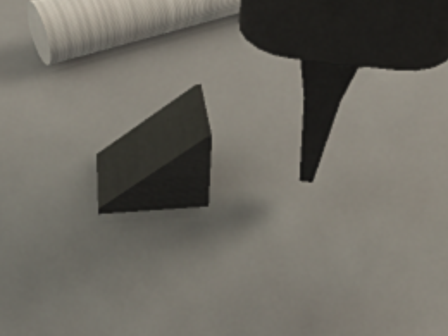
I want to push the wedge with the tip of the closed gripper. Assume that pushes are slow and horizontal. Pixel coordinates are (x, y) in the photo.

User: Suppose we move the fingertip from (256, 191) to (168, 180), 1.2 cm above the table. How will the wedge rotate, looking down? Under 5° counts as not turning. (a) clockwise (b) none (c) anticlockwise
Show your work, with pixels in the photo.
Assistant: In the photo, it goes mostly left.
The center of mass is at (165, 158).
The push's line passes below the center of mass.
Pushing left, below the center of mass, turns it clockwise.
Answer: a
